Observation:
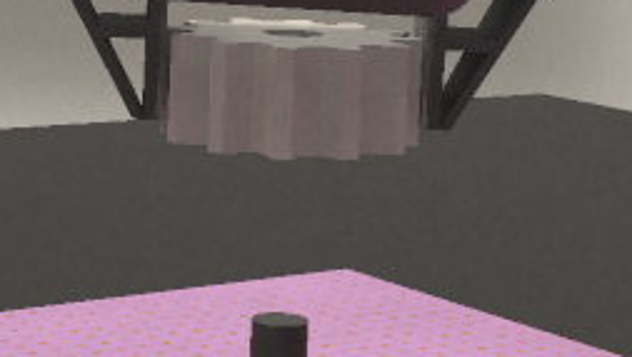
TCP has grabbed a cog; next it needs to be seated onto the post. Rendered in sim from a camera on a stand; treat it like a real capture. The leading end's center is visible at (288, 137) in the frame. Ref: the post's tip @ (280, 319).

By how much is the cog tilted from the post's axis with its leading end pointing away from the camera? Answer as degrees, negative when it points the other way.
0.1

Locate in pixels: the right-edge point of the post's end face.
(308, 320)

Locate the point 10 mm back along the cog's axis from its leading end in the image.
(291, 66)

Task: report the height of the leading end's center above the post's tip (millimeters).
25.2

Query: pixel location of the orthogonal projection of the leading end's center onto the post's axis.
(288, 138)

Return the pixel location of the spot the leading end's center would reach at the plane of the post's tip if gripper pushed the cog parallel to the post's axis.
(280, 319)

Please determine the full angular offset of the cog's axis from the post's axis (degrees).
0.2
